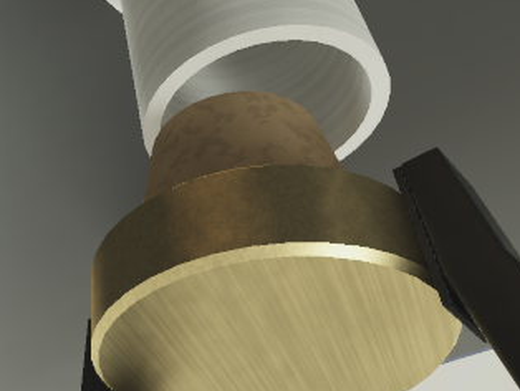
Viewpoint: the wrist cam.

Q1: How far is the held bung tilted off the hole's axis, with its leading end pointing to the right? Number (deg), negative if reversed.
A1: 3

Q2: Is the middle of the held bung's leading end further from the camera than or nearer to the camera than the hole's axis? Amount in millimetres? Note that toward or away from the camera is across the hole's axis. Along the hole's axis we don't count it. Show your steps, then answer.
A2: Leading end at [235, 153], hole at [264, 119]
Gap along the axis ≈ 3.2 mm
Pushed straight in, it lands at [231, 138]
Its miss has a component of 9.1 px further from the camera
Scale that way ≈ 3.96 px/mm
Offset = 9.1 / 3.96 = 2.3 mm
So: Further, 2.3 mm

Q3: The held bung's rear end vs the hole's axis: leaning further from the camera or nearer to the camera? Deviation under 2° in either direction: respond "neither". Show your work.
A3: If it were straight, the held bung would be seen about 53° from end-on
It's seen about 48° from end-on
Its rear end leans 53 - 48 = 5° nearer to the camera, so its leading end points further from the camera
So: Nearer
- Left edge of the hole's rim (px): [163, 147]
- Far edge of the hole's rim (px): [279, 177]
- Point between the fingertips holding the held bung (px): [258, 261]
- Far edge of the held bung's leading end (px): [250, 203]
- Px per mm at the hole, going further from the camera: 4.0
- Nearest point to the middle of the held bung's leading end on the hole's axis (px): [269, 134]
